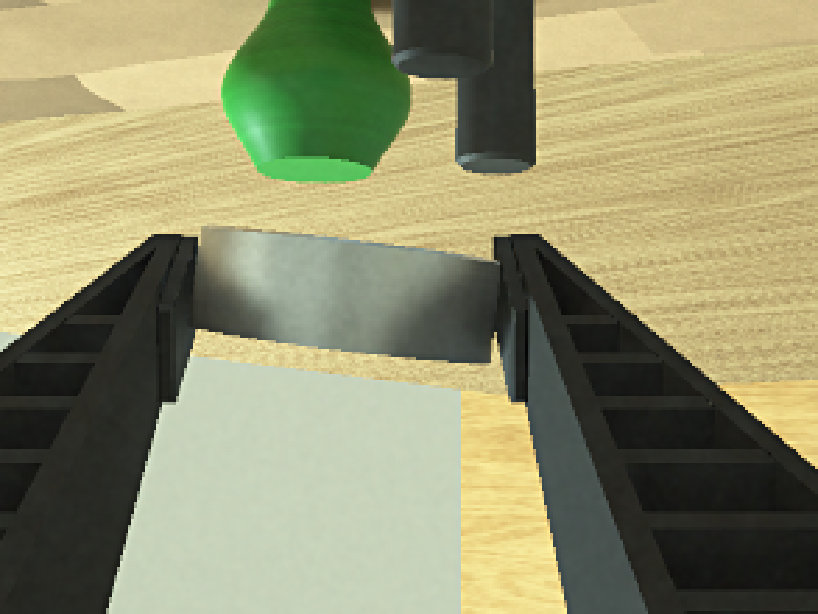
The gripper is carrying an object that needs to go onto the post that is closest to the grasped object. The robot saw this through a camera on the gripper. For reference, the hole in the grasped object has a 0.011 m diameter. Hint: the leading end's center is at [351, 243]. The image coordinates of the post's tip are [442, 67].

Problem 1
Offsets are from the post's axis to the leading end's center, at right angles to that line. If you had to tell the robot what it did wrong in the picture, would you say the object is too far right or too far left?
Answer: I'd say it's too far left.

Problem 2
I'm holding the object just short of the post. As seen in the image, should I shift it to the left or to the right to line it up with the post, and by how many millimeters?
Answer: To the right, 8.2 mm

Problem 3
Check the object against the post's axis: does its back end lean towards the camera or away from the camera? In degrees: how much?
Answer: Away, 8.6°

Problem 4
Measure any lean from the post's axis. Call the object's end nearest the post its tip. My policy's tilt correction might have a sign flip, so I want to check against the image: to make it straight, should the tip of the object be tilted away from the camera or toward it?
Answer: The tip should be tilted away from the camera.

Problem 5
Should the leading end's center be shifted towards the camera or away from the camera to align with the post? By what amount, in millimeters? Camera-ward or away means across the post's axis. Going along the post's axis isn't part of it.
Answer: Towards, 4.0 mm

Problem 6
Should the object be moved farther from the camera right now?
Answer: No

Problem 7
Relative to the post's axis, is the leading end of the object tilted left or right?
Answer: Right
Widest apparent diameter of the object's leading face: 301 px
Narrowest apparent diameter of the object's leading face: 7 px
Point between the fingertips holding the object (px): [346, 277]
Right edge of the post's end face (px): [487, 68]
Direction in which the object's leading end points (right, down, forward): [0.12, -0.97, 0.20]

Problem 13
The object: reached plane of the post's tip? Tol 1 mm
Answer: No
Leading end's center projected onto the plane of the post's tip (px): [355, 77]
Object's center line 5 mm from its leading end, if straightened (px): [349, 298]
